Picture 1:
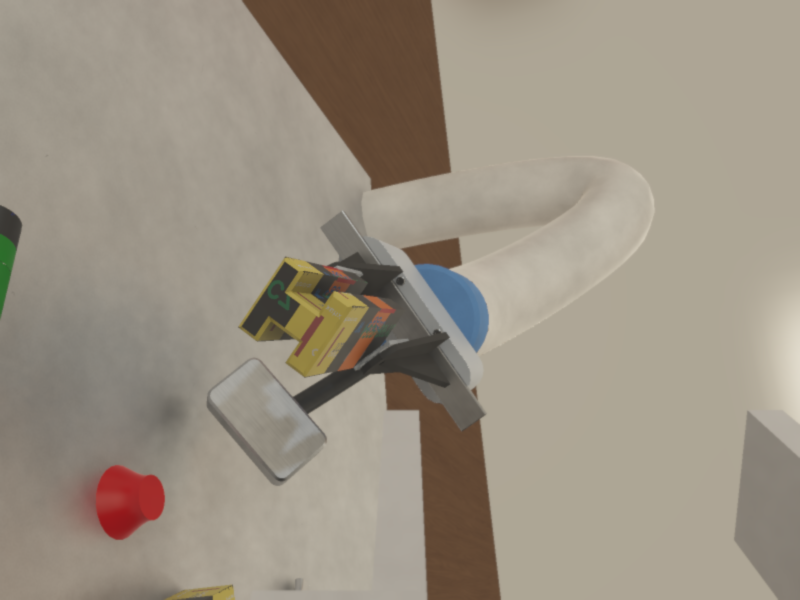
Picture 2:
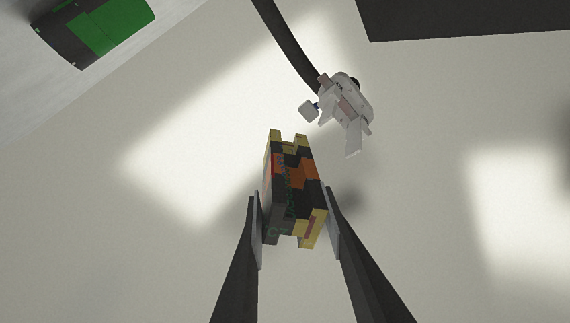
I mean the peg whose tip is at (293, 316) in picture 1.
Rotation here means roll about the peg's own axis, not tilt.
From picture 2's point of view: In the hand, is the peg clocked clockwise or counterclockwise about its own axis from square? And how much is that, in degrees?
19° clockwise
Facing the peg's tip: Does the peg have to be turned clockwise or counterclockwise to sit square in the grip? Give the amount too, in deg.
19° clockwise
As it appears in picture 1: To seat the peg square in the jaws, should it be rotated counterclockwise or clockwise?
Clockwise
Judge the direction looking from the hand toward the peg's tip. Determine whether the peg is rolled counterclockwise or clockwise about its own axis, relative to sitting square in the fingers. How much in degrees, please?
19° clockwise
